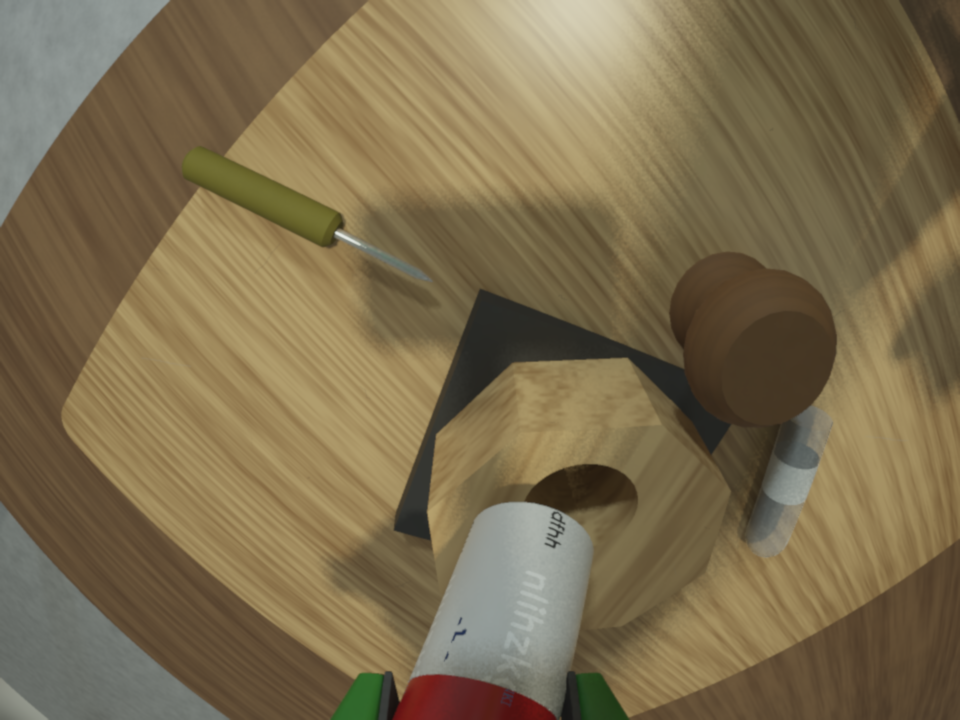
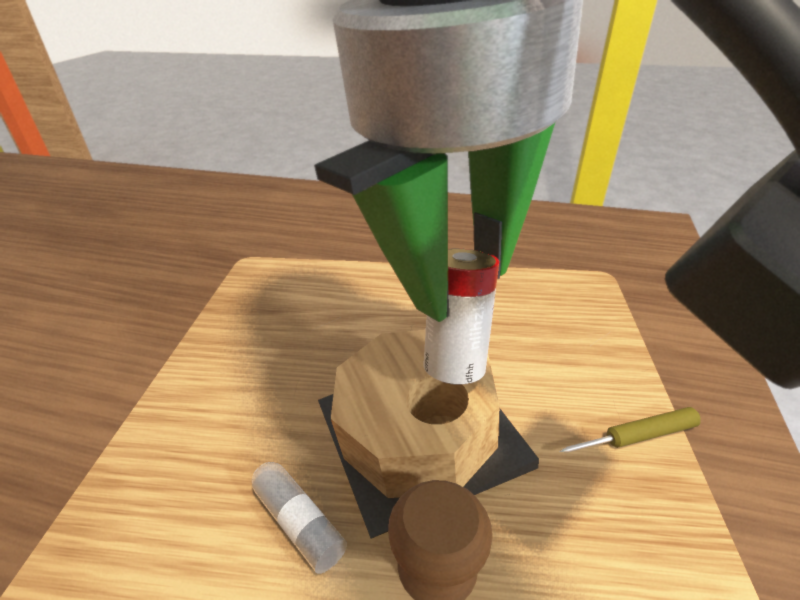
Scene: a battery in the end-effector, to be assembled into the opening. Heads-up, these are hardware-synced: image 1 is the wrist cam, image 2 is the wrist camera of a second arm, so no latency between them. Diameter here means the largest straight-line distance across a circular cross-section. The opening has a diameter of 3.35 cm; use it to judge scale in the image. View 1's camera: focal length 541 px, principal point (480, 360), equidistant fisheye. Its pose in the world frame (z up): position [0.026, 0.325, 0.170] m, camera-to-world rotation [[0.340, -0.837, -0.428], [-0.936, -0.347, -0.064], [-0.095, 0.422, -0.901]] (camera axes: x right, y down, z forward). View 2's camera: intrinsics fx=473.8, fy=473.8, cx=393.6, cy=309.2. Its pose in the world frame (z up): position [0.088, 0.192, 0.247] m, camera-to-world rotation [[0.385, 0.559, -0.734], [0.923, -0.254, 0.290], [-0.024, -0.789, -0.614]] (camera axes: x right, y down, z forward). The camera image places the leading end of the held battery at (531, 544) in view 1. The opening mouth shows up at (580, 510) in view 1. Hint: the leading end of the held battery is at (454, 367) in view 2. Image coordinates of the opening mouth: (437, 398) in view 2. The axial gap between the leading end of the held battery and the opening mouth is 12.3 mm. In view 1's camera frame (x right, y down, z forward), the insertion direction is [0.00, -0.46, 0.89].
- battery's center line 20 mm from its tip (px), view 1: (513, 606)
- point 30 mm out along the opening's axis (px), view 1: (597, 592)
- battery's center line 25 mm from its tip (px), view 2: (458, 325)
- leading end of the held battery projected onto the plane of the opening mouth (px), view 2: (455, 382)
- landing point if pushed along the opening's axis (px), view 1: (528, 512)
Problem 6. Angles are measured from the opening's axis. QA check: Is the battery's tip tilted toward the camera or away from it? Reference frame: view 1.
The tip is tilted 2° toward the camera.
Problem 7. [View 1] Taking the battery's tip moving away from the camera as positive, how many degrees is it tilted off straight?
-2°
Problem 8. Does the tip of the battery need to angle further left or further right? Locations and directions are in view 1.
Further left
